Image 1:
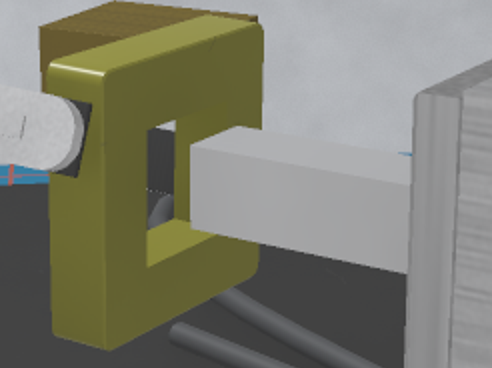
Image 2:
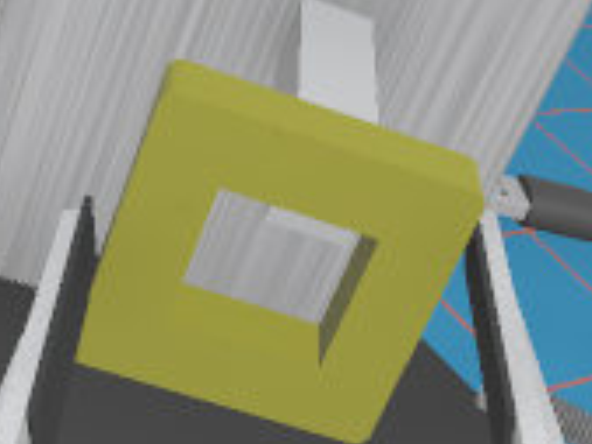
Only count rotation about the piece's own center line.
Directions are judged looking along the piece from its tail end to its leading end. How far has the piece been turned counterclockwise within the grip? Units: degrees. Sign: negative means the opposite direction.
-21
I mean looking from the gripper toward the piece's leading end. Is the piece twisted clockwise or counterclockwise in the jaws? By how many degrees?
21 degrees clockwise
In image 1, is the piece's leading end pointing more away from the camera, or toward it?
Toward
